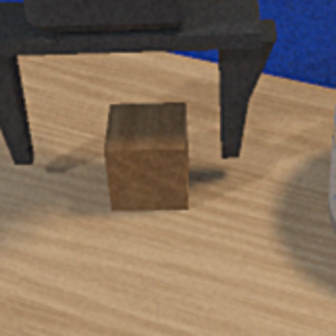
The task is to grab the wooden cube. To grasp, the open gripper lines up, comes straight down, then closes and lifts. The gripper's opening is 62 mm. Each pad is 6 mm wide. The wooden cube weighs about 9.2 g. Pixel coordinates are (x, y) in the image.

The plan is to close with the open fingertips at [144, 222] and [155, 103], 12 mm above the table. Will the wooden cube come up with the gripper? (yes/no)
yes
